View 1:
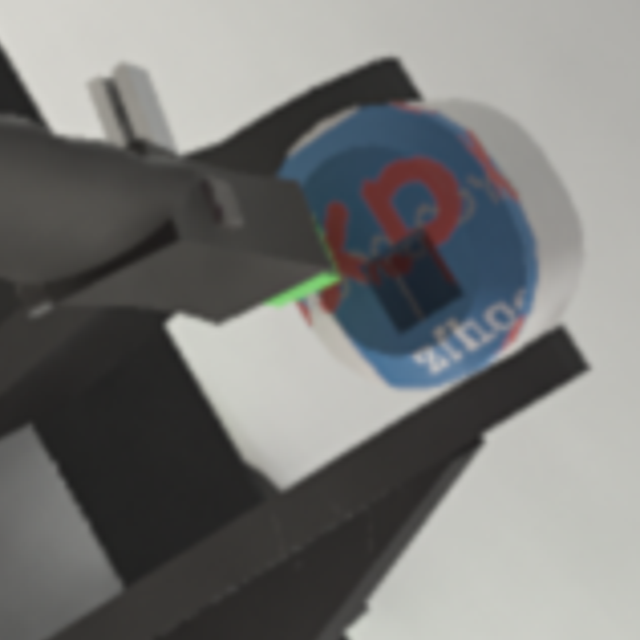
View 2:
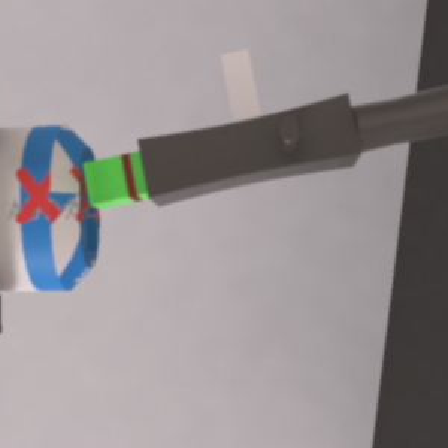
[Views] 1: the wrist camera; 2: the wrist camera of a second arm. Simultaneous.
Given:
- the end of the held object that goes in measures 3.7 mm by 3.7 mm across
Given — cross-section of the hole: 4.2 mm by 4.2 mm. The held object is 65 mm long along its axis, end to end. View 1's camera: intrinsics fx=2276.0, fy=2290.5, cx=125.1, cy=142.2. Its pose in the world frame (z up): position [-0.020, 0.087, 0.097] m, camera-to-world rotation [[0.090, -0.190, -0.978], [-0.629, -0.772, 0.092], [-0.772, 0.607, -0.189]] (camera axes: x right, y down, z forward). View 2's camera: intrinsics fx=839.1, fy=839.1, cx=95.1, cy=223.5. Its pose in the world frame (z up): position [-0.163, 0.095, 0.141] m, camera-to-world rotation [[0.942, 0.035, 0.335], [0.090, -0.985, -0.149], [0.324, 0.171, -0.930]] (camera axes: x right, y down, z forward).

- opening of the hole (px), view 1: (411, 280)
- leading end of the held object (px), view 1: (299, 261)
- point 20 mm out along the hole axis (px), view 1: (282, 325)
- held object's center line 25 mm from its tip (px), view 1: (70, 216)
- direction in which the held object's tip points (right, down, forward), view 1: [0.47, 0.12, 0.88]
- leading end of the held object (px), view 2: (90, 186)
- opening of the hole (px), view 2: (91, 230)
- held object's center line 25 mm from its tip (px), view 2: (380, 125)
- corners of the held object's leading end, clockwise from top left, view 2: (82, 163), (91, 169), (98, 209), (89, 204)
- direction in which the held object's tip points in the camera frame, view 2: [-0.96, 0.20, 0.19]
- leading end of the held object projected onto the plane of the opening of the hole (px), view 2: (79, 187)
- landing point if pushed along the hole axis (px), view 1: (305, 259)
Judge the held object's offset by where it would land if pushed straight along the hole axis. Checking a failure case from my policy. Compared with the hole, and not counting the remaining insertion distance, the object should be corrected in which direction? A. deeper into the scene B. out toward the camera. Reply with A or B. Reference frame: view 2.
A
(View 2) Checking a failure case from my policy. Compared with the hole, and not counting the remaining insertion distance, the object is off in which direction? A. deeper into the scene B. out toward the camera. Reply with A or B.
B
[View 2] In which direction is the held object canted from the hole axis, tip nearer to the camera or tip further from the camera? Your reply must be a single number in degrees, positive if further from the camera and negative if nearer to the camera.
-1
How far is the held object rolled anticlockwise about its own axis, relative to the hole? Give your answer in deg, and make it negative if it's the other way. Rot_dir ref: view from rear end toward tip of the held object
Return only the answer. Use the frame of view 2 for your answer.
-6
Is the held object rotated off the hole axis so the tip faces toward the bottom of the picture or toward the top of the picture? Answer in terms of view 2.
down
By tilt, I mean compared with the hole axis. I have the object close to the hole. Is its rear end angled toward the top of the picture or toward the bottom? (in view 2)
Top
